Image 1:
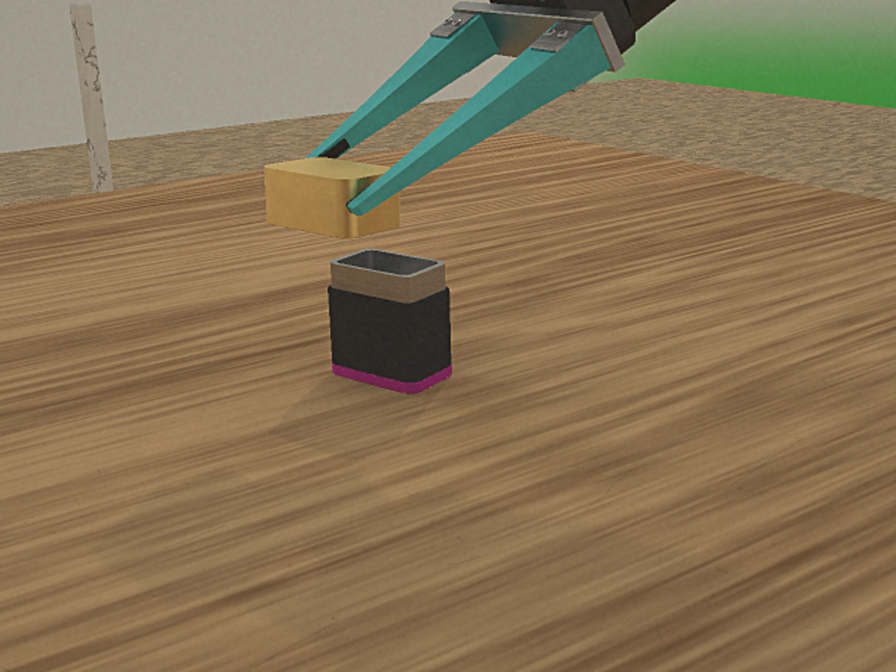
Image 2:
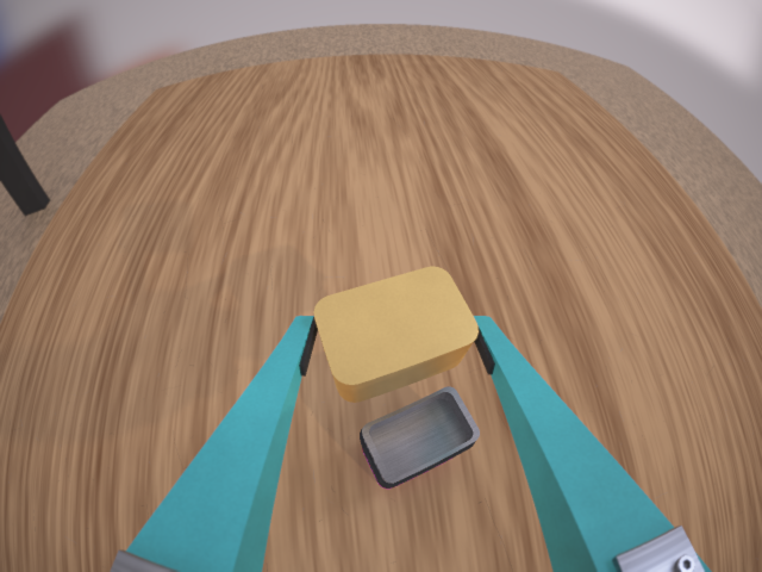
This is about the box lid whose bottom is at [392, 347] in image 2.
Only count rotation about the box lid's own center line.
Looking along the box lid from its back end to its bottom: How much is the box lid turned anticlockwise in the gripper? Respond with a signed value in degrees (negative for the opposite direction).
+20
